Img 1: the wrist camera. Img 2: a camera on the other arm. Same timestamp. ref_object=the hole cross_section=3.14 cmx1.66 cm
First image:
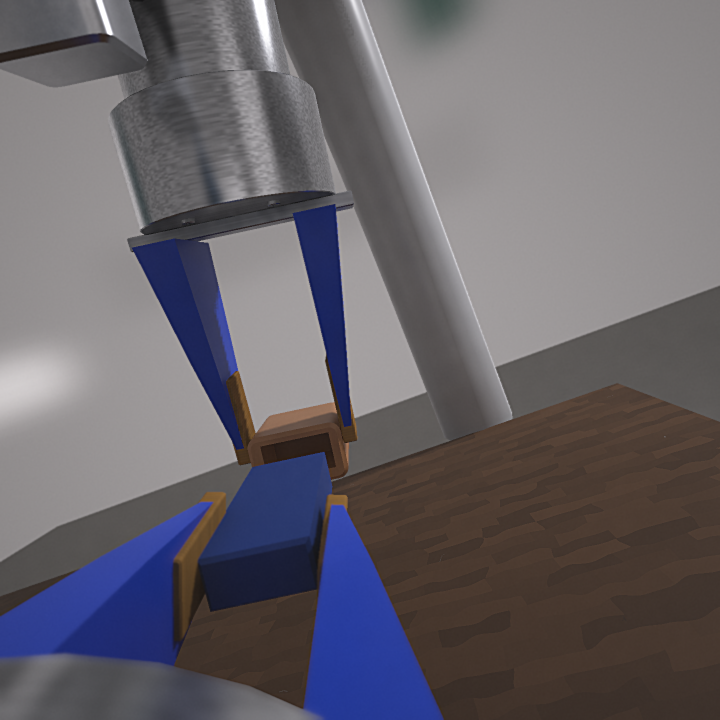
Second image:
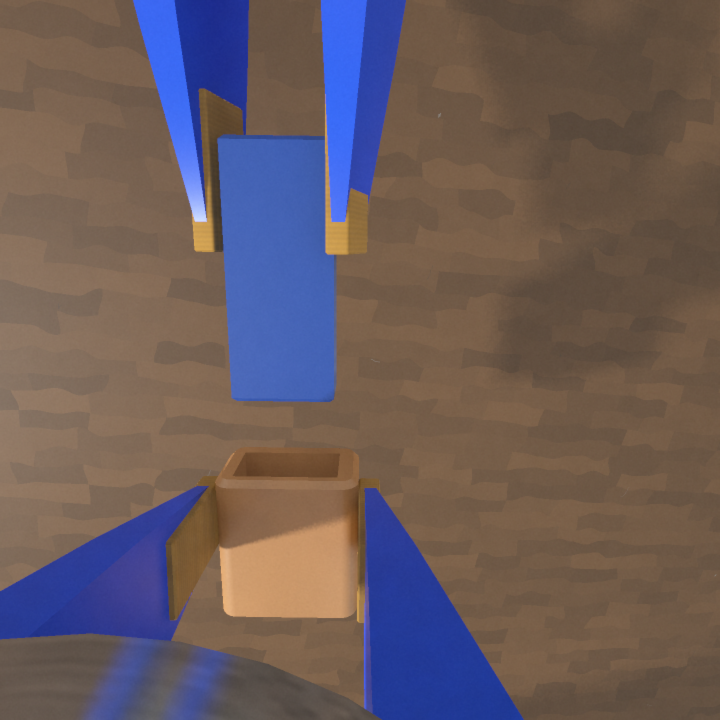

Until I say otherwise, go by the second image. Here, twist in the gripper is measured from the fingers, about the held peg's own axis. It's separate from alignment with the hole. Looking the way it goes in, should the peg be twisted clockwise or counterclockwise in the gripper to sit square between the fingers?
It should be twisted clockwise in the gripper.
